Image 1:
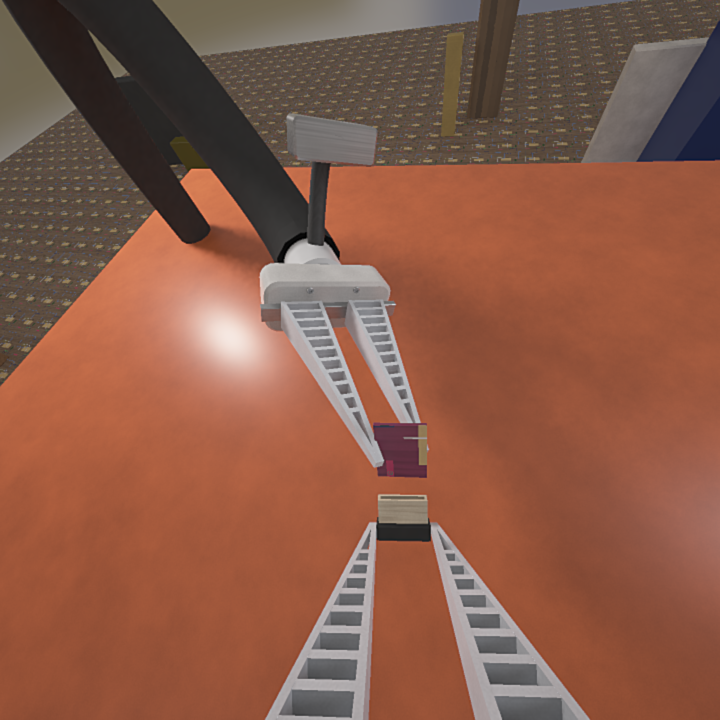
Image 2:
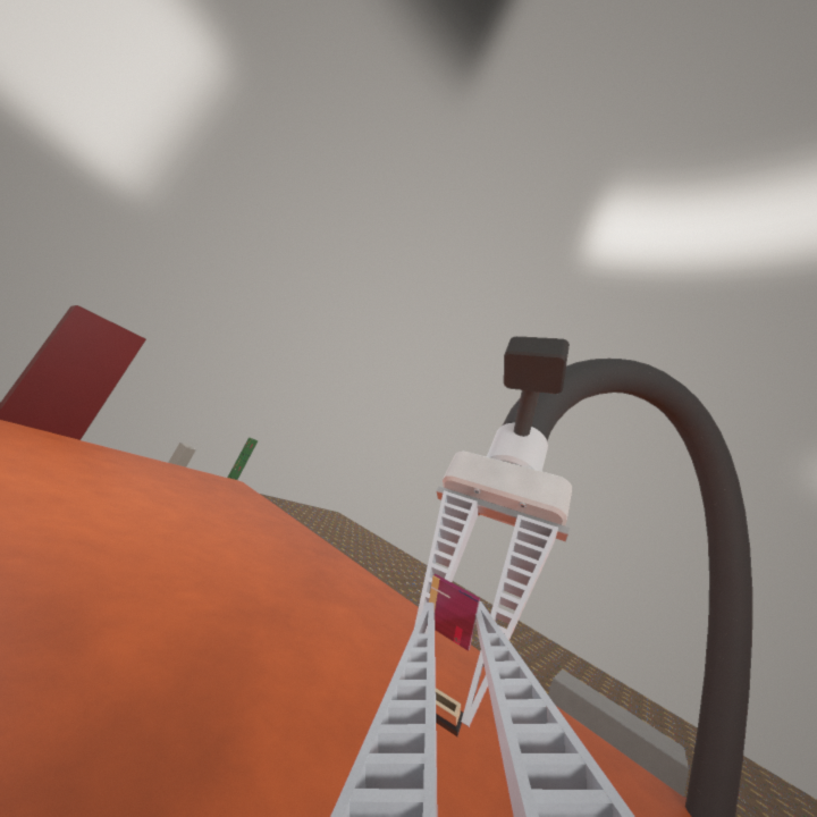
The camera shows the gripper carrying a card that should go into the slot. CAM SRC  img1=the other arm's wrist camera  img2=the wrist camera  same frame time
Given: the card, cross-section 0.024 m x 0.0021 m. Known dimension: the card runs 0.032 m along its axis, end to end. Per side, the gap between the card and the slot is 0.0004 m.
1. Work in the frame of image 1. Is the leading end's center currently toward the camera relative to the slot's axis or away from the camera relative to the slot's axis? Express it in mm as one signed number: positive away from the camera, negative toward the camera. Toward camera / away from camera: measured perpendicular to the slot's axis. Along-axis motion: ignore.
-18

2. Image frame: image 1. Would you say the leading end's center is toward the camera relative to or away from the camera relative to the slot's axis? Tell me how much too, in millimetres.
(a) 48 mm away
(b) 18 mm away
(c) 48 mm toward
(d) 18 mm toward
d

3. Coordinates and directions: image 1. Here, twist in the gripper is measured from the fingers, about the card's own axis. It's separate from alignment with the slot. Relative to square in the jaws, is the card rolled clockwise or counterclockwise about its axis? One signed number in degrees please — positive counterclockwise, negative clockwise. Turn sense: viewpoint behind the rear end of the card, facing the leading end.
-29

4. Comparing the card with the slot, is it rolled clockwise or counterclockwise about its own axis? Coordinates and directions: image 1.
Clockwise

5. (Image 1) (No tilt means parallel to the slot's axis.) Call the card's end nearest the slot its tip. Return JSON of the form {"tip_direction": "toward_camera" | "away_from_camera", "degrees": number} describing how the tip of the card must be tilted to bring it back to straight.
{"tip_direction": "toward_camera", "degrees": 18}
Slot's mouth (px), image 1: (402, 497)
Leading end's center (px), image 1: (402, 475)
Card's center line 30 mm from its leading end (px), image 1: (399, 427)
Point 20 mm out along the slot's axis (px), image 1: (401, 464)
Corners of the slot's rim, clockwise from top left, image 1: (380, 495), (424, 496), (424, 499), (380, 499)
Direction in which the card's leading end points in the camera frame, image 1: [0.08, 0.90, 0.43]
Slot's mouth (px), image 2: (432, 694)
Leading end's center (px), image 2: (447, 636)
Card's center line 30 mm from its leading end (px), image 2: (455, 589)
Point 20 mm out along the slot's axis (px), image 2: (431, 678)
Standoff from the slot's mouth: 24 mm
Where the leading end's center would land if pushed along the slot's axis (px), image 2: (447, 656)
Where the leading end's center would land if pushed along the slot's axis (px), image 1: (403, 519)
